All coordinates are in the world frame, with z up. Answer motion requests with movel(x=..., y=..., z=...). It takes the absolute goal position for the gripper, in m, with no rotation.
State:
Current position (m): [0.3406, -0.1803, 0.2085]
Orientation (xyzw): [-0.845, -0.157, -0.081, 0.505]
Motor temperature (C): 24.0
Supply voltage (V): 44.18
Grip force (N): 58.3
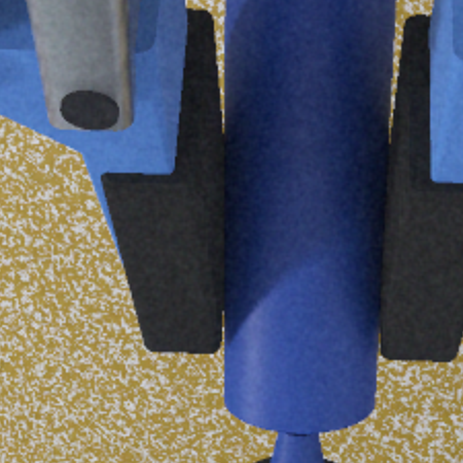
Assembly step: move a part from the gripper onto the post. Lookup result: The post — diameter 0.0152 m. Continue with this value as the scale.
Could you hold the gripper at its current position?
movel(x=0.3406, y=-0.1803, z=0.2085)
